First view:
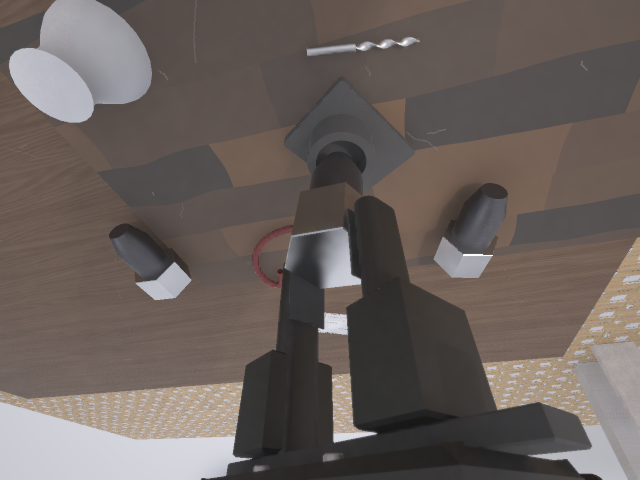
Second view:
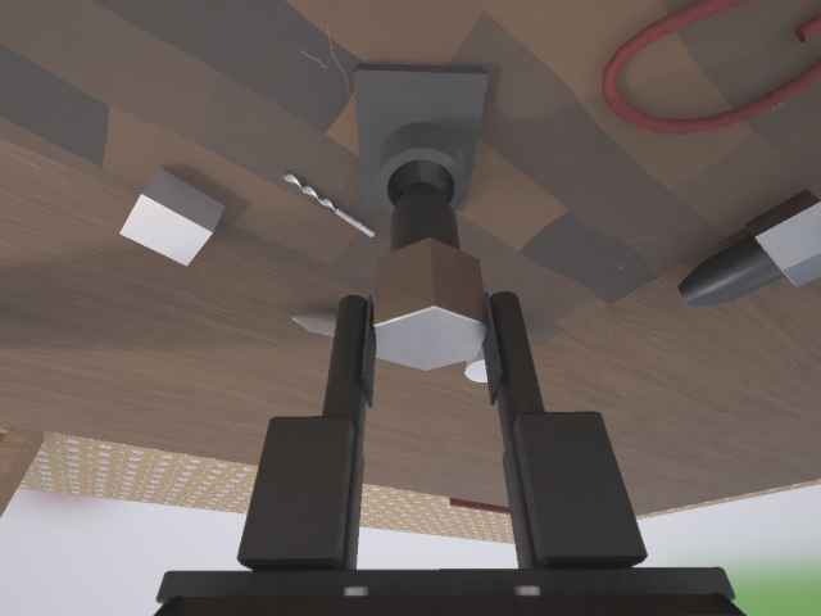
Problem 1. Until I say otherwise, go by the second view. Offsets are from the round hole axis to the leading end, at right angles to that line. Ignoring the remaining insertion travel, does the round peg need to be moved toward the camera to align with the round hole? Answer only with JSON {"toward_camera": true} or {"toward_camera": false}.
{"toward_camera": true}

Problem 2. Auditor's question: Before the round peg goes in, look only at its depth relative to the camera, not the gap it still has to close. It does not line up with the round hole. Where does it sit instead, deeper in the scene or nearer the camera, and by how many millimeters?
Deeper in the scene, 2.1 mm

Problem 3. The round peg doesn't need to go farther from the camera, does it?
No, it doesn't.

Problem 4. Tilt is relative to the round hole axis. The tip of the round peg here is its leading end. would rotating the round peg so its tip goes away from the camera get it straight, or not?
yes

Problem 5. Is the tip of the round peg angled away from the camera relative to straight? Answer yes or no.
no

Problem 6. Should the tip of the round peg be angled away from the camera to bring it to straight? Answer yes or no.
yes
